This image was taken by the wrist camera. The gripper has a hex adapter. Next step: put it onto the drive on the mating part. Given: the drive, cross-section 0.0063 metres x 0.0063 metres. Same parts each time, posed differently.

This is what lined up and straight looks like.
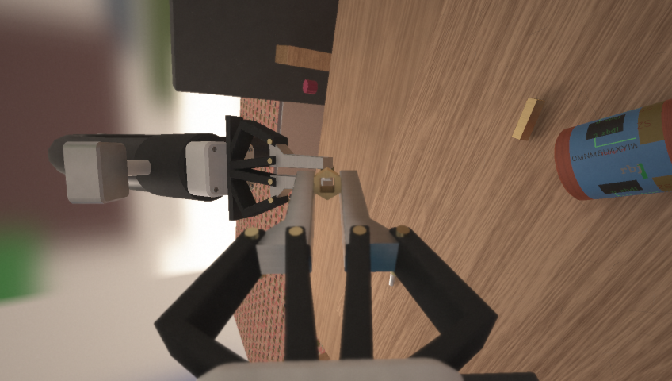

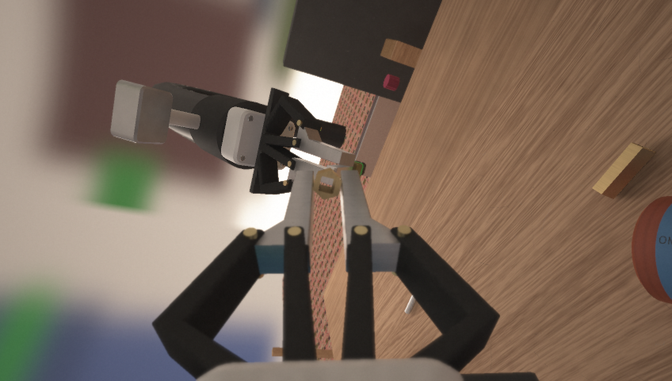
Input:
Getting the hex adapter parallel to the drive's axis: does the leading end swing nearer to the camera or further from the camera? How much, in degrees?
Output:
16 degrees nearer

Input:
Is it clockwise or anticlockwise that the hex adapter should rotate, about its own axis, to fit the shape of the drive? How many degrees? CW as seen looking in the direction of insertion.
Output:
0 degrees

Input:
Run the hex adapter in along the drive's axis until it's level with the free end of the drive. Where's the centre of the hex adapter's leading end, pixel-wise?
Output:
x=330, y=178

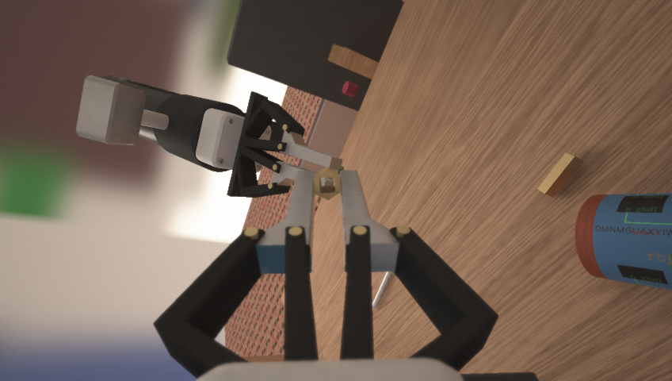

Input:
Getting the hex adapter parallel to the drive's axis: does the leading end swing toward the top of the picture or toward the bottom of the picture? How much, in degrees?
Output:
1 degree down

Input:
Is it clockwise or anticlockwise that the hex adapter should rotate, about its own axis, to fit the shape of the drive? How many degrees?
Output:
18 degrees clockwise

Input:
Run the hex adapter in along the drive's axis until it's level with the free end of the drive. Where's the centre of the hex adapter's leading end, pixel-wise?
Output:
x=329, y=178

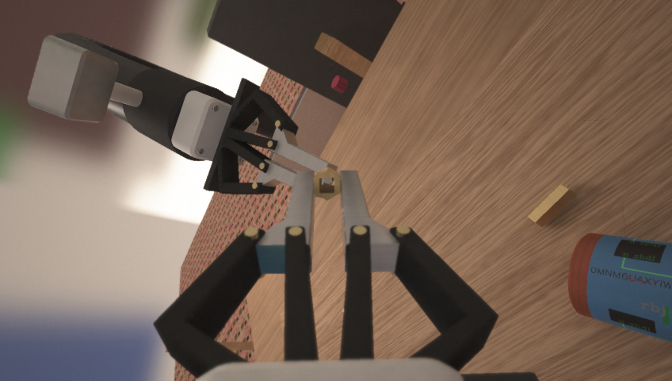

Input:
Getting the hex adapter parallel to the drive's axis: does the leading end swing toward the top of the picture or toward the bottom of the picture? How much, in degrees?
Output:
1 degree down

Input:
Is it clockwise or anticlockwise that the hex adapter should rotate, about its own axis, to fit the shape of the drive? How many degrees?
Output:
21 degrees clockwise

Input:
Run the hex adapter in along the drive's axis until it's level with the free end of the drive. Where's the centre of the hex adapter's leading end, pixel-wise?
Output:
x=328, y=179

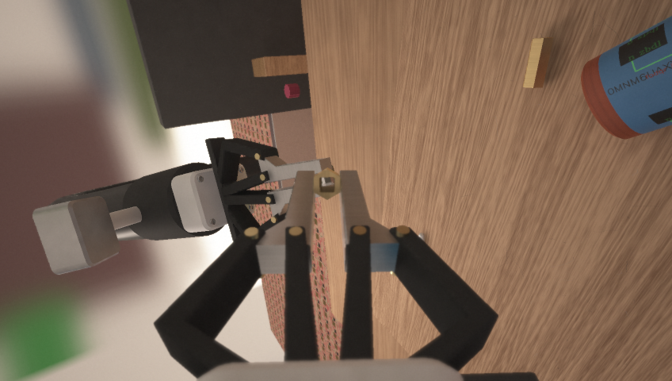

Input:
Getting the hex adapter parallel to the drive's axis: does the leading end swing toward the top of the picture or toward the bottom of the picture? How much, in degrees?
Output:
0 degrees

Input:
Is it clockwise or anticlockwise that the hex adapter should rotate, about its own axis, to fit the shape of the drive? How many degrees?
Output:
13 degrees anticlockwise

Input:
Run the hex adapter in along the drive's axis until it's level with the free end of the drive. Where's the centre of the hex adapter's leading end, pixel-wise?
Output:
x=327, y=179
